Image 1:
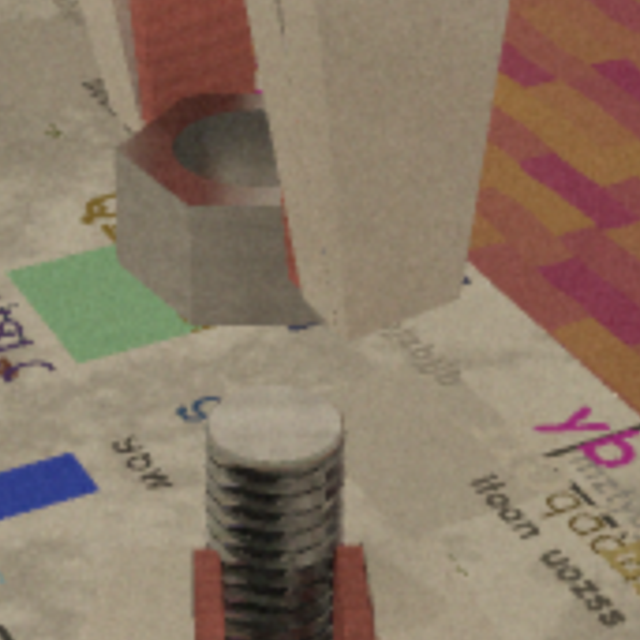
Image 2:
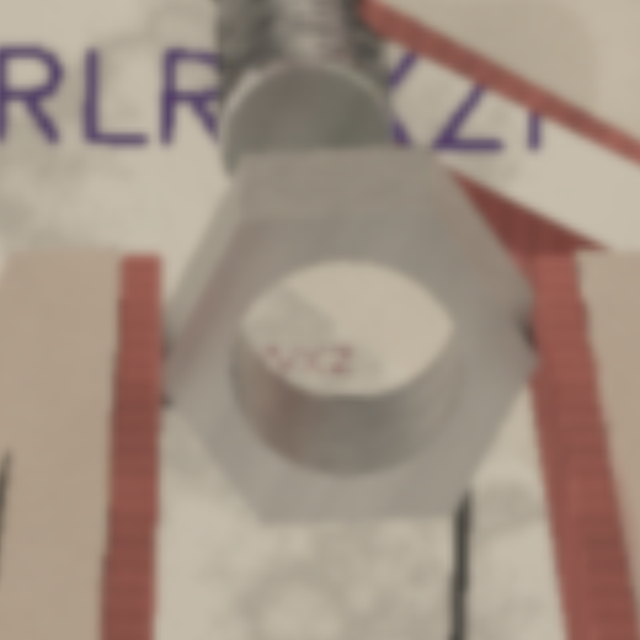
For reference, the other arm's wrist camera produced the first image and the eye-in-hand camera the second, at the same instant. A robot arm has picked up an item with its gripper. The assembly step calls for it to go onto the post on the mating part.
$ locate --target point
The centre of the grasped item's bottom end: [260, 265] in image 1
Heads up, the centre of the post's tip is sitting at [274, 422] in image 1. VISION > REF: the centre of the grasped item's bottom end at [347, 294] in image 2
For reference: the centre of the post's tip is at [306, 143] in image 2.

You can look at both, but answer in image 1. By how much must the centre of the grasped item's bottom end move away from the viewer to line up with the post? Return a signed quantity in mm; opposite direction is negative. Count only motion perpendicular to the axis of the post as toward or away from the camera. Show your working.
Image 1: leading end at [260, 265], post at [274, 422]
Image 2: leading end at [347, 294], post at [306, 143]
Let g be the gap along the axis, d the offset away from image 1's camera, and s the offset to the right in image 1
s ≈ -0.8 mm
In image 1 it looks 8.1 mm out along the axis: 0.82 g + 0.57 d = 8.1
In image 2 it looks 1.3 mm across the axis (right is positive): -0.85 d + 0.52 s = 1.3
Solving: g = 11.3 mm, d = -2.0 mm
So: 2.0
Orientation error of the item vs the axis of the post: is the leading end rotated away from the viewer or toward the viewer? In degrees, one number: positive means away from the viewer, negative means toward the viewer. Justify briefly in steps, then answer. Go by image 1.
If it were straight, the item would be seen about 59° from end-on
It's seen about 61° from end-on
Its back end leans 61 - 59 = 2° away from the viewer, so its leading end points toward the viewer
So: -2
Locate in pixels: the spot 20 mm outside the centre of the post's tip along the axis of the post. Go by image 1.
[276, 96]
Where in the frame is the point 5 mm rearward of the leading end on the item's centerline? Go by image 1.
[261, 179]
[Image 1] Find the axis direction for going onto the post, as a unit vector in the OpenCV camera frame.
[0.00, 0.87, 0.50]
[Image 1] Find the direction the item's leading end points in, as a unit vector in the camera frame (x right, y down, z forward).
[-0.01, 0.89, 0.46]
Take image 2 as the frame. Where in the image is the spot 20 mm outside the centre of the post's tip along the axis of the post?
[318, 360]
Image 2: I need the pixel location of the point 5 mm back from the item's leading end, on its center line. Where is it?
[347, 349]
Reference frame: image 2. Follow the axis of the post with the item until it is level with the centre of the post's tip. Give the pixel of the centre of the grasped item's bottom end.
[338, 178]
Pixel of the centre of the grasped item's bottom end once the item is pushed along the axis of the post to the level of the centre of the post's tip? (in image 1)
[260, 443]
